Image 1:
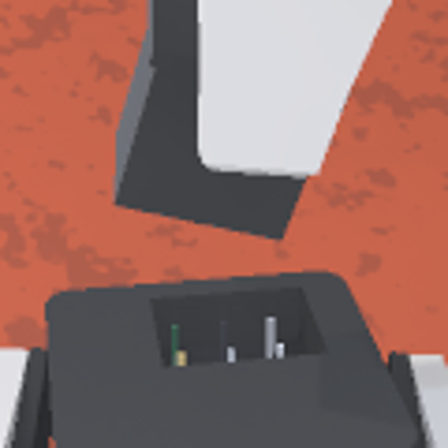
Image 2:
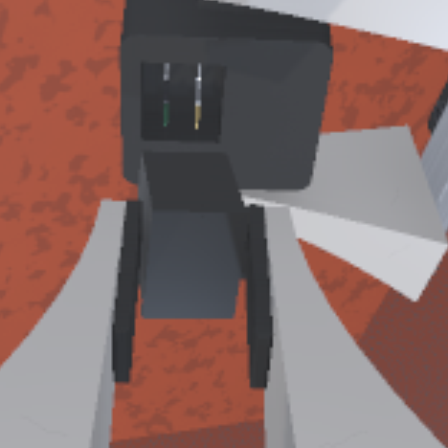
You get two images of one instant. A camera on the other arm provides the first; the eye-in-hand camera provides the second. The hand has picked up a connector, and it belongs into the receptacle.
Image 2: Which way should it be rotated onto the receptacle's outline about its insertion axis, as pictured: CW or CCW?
CCW

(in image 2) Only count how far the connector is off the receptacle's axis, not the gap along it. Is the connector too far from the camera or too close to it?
Too far from the camera, by 4.8 mm.

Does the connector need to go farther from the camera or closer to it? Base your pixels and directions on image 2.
Closer to the camera, by 4.8 mm.

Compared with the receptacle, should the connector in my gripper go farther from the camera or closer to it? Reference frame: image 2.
It should go closer to the camera.

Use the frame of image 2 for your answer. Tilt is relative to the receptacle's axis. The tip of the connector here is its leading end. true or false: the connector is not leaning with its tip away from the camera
false

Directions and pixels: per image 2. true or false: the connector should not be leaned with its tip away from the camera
true

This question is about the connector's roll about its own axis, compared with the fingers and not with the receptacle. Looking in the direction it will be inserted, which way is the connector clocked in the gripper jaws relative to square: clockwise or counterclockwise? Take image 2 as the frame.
Clockwise

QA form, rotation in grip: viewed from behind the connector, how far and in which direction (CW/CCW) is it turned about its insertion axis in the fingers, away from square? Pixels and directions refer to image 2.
3.7° CW

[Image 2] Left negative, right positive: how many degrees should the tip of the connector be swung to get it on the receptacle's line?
8.7°

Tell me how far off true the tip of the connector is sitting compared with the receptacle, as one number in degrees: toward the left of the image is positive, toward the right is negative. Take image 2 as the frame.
8.7°

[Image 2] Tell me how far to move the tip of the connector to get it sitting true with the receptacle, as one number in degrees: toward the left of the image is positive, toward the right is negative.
-8.7°
